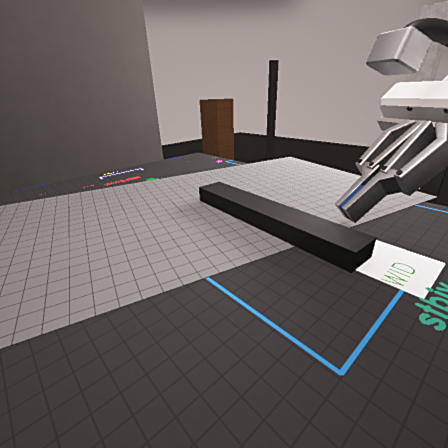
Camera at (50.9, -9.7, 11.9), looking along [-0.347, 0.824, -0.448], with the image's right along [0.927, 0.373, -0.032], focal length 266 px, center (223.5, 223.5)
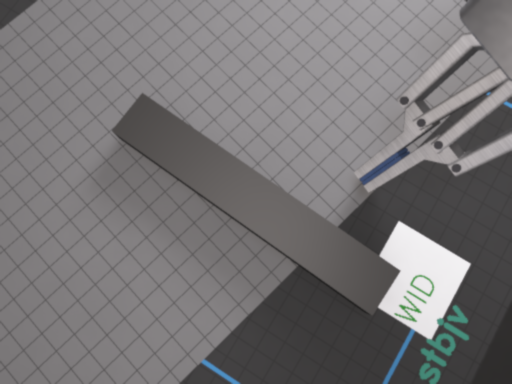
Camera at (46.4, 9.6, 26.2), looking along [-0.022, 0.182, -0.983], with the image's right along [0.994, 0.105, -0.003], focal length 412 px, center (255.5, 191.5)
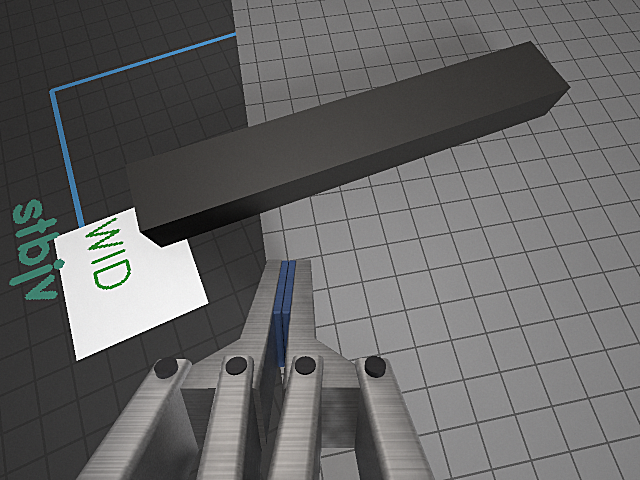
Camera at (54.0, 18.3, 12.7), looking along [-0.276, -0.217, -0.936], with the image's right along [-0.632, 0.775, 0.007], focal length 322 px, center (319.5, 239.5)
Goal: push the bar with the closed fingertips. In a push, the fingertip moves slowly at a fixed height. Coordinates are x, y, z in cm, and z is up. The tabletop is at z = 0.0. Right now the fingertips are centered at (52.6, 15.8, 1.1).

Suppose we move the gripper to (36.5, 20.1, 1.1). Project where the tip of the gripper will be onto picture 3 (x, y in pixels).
(580, 83)

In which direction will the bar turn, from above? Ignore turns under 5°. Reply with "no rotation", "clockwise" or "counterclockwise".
no rotation

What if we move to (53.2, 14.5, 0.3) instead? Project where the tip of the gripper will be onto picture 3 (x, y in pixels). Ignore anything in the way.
(257, 279)
